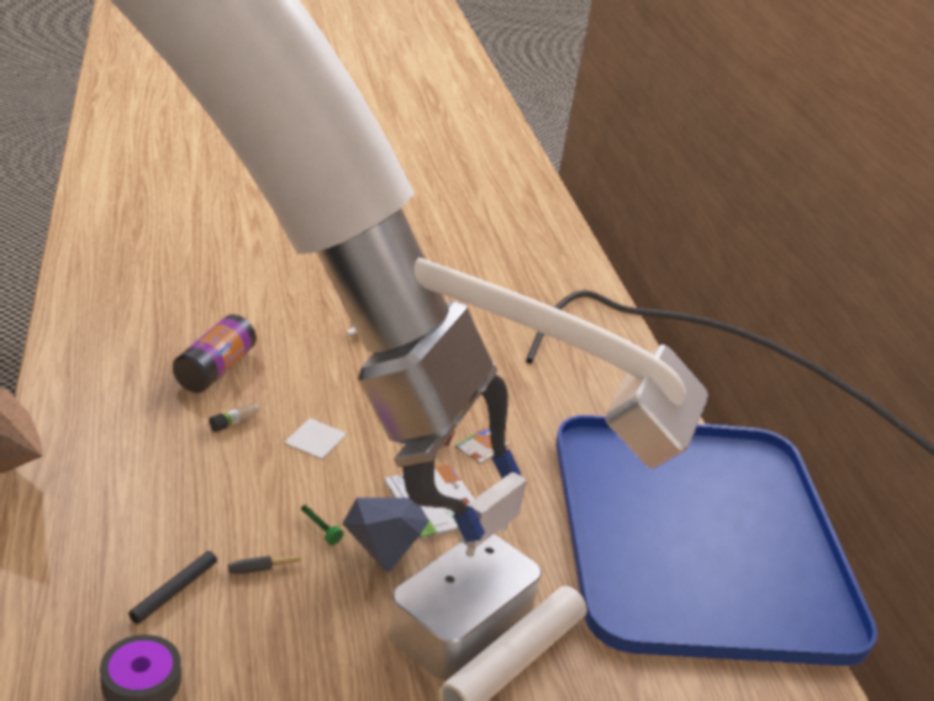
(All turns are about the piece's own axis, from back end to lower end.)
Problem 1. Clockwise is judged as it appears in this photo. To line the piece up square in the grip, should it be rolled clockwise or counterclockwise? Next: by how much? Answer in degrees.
Counterclockwise, 12.5°
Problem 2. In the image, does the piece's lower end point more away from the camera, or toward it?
Away
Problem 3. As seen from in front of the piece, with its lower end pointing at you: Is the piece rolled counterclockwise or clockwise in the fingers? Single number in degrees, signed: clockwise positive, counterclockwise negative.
-12.5
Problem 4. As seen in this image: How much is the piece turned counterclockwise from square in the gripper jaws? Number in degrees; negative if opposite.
-12.5
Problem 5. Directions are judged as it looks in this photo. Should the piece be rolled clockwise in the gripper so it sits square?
No
